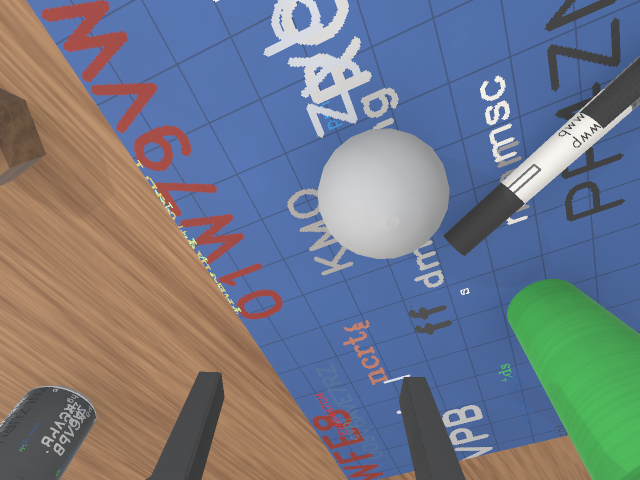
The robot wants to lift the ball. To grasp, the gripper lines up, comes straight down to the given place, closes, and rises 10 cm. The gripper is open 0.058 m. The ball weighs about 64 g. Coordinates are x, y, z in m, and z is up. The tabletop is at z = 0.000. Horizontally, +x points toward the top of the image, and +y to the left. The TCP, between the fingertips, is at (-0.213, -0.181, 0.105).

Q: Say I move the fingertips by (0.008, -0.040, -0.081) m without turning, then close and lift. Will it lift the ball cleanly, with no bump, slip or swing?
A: No
